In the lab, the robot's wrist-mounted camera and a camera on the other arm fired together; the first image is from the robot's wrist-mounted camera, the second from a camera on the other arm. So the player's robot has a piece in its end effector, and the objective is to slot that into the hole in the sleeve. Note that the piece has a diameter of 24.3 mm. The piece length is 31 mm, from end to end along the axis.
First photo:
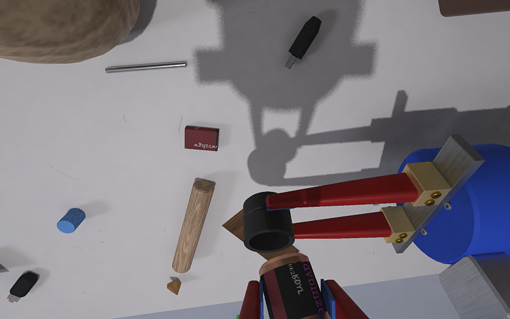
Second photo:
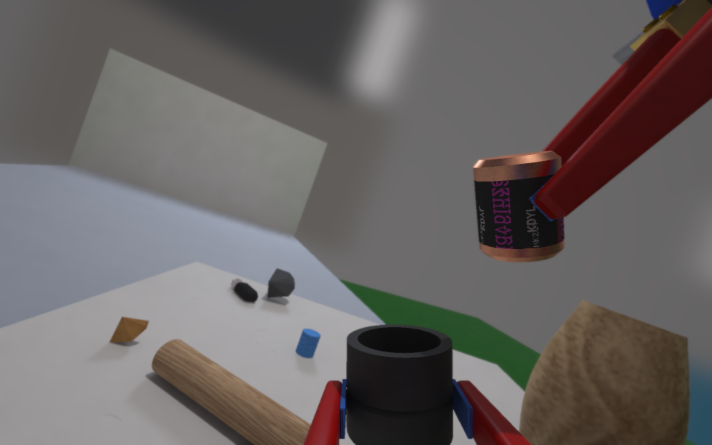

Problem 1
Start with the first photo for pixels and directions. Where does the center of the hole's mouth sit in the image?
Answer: (269, 241)

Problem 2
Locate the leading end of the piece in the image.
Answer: (282, 260)

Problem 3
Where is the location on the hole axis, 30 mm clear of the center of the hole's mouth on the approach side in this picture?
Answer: (274, 290)

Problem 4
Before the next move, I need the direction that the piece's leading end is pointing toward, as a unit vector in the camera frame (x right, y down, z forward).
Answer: [-0.24, -0.78, 0.58]

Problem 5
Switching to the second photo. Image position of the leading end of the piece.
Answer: (520, 252)

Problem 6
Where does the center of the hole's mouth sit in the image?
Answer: (398, 338)

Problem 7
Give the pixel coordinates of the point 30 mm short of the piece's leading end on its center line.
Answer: (514, 157)

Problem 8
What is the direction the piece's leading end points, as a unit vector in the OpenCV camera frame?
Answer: [0.13, 0.98, 0.16]

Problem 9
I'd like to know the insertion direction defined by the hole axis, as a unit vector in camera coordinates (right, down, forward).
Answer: [0.00, 1.00, -0.03]

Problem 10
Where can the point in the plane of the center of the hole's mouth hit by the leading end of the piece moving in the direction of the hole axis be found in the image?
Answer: (521, 342)

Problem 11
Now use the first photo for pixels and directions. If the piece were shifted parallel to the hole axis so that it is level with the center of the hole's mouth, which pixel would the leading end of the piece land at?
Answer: (275, 209)

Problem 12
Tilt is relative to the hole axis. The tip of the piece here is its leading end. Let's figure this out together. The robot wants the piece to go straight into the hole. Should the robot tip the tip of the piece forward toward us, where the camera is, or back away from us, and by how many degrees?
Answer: Back away from us, 8.5 degrees.

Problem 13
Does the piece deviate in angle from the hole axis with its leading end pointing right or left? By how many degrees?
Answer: Left, 10.1°

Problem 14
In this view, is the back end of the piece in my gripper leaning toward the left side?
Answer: No

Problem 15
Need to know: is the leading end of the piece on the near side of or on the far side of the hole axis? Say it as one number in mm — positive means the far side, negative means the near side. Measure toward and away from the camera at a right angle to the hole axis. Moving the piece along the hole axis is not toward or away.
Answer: -38.1

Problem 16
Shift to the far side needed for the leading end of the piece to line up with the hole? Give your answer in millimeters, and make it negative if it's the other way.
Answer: 38.1

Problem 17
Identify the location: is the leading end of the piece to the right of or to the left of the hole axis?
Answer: Right

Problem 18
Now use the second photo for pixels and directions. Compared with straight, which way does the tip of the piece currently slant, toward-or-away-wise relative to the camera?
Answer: Away from the camera
